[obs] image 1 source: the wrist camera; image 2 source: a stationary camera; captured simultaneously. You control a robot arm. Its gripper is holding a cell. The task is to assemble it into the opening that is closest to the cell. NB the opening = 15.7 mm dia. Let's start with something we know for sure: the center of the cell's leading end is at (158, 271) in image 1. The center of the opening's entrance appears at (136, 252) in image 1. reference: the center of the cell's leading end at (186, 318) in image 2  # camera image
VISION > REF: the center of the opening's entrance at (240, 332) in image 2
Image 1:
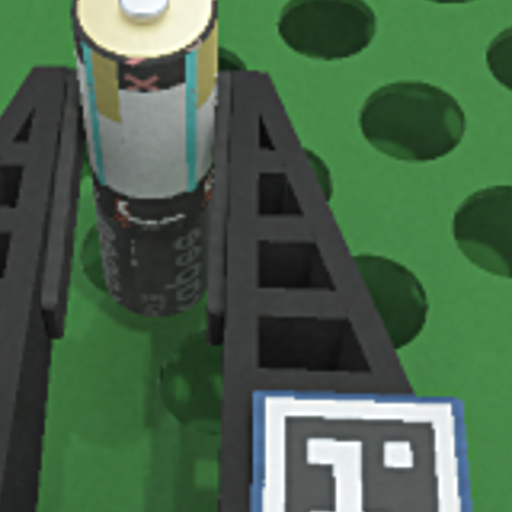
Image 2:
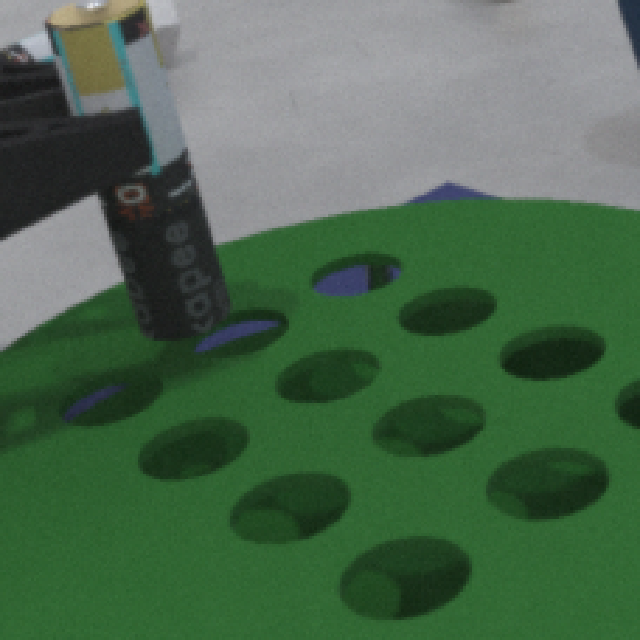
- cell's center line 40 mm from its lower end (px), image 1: (147, 73)
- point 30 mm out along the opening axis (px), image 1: (118, 112)
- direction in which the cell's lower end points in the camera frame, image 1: [0.03, 0.52, 0.85]
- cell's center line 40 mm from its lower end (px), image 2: (114, 75)
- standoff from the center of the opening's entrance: 0.006 m
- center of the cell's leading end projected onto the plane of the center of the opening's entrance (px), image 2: (195, 353)
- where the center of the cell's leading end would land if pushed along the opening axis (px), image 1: (160, 295)
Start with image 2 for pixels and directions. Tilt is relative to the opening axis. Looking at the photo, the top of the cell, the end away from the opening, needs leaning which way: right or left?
right
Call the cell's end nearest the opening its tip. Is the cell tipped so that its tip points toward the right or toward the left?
Its tip points toward the right.
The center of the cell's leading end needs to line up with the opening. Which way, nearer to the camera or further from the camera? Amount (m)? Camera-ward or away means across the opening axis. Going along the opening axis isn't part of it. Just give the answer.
further, 0.003 m
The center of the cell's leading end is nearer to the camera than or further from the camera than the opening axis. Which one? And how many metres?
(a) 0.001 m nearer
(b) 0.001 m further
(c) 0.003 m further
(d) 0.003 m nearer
d
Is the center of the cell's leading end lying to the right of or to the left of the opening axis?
left
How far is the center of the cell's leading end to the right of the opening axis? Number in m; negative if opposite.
-0.007
